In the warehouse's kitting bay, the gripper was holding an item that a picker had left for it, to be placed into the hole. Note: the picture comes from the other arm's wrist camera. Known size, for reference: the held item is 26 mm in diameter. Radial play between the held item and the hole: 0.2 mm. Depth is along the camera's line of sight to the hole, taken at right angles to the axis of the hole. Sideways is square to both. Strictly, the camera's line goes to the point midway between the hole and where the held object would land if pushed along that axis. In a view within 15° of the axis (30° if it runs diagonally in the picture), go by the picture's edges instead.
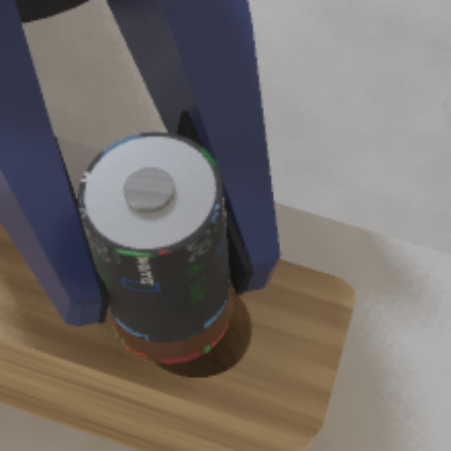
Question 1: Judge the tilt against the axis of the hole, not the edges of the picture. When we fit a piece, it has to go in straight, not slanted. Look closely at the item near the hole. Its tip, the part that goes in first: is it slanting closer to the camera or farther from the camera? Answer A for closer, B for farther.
B
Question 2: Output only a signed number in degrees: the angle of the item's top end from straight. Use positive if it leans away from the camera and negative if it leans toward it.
-7.0
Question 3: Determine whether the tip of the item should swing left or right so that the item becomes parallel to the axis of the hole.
left
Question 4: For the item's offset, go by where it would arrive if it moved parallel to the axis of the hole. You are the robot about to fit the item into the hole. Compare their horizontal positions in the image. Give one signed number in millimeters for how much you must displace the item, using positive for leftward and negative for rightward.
-5.4 mm
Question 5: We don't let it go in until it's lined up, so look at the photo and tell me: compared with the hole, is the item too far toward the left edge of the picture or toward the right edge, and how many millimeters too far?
Toward the left edge, 5.4 mm
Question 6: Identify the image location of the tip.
(170, 309)
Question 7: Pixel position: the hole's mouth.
(192, 324)
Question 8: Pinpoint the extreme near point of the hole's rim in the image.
(175, 374)
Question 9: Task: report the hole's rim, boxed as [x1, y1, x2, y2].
[132, 272, 251, 377]
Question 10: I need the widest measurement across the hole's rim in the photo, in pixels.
121 px
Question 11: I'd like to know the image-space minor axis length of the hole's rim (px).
103 px
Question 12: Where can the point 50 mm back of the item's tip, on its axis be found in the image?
(149, 191)
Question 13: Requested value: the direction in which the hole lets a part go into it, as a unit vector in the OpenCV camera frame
[0.02, 0.46, 0.89]
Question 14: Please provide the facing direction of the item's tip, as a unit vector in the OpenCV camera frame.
[0.24, 0.41, 0.88]
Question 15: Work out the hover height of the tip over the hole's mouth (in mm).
6.3 mm
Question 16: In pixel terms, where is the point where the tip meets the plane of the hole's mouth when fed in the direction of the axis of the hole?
(166, 323)
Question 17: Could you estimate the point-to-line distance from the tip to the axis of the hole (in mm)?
5.7 mm
